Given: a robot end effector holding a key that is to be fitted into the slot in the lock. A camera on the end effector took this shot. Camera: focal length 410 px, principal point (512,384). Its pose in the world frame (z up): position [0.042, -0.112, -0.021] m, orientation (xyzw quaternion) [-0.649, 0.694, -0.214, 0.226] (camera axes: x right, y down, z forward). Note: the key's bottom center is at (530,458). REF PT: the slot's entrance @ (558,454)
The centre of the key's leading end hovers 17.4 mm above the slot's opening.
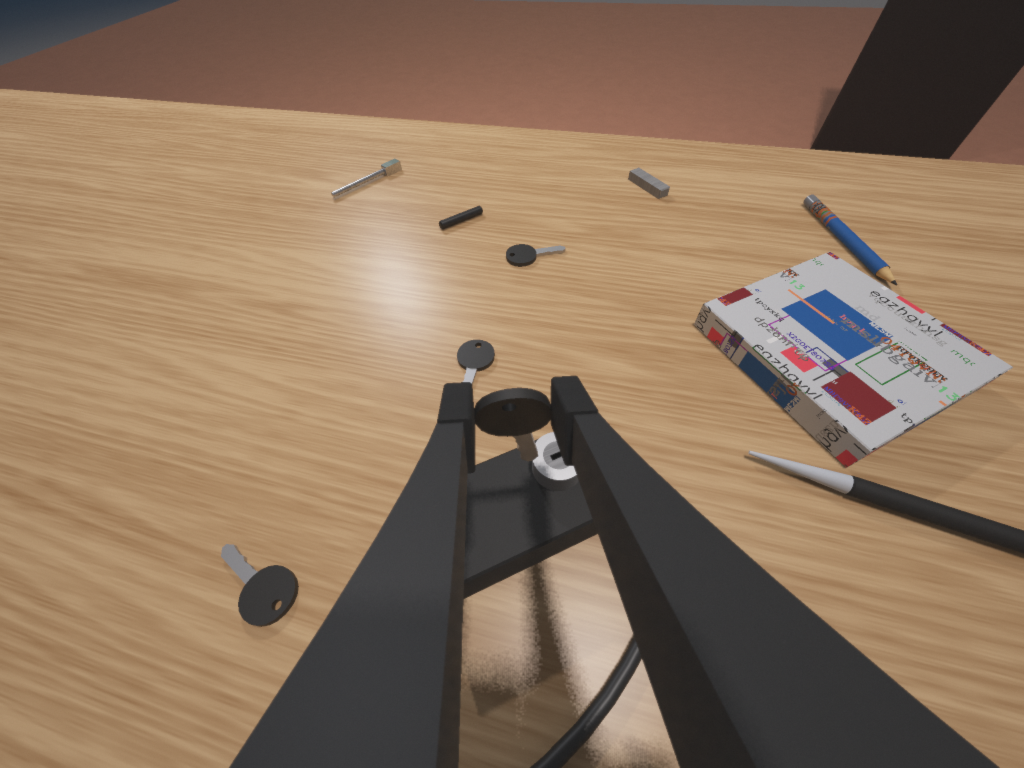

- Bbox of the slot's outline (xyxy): [549, 449, 567, 460]
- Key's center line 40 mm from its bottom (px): (508,401)
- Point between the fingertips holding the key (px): (512,404)
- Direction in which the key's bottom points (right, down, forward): [0.19, 0.54, 0.82]
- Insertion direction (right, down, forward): [0.04, 0.59, 0.81]
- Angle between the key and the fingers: 58 deg
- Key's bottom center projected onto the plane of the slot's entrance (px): (530,477)

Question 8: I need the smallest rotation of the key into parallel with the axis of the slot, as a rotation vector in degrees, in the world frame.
[9, 3, 0]

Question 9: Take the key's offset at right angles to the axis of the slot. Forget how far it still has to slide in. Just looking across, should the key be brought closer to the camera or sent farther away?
farther away

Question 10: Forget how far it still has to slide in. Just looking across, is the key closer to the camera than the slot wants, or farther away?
closer

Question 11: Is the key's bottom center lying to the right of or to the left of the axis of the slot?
Left

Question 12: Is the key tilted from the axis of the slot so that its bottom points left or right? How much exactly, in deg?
Right, 8 deg

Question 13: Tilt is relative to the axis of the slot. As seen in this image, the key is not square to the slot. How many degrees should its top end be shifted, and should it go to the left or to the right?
8 degrees, to the right

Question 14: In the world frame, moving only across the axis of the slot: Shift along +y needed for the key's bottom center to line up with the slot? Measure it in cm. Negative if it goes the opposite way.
-1.22

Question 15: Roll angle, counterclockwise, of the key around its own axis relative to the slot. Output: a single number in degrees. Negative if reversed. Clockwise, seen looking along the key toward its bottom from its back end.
-19

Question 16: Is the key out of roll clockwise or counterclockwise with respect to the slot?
Clockwise

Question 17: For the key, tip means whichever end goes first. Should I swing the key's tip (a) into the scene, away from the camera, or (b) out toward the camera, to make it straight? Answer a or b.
b

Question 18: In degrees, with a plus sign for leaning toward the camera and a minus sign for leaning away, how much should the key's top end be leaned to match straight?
-4°

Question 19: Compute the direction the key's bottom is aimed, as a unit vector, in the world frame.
[0.04, -0.15, -0.99]
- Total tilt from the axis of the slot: 9 deg
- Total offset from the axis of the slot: 1.51 cm
